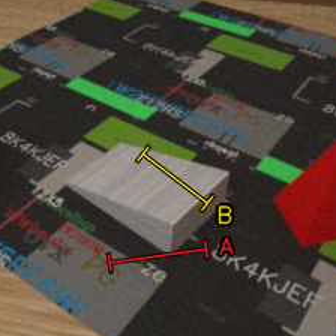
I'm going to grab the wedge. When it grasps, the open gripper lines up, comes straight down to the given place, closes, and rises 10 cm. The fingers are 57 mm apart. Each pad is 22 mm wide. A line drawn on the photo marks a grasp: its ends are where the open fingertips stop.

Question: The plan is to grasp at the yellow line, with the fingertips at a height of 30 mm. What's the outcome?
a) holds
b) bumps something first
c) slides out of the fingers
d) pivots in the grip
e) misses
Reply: e
